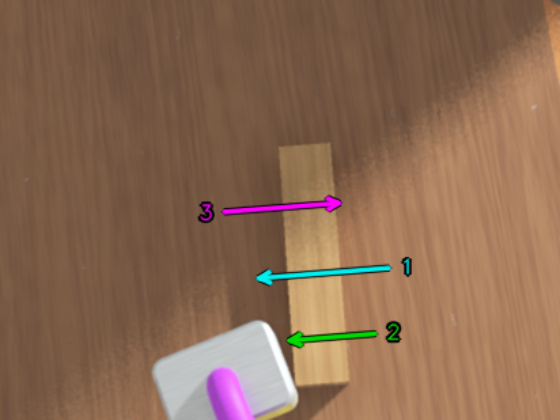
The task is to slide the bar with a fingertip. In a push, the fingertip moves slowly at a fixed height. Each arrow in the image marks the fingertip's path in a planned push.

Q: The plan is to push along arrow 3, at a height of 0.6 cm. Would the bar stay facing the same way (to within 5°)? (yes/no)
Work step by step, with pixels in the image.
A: The push goes from (224, 211) to (338, 203).
In the image, it goes mostly right.
The center of mass is at (313, 264).
The push's line passes above the center of mass.
Pushing right, above the center of mass, turns it clockwise.
Answer: no
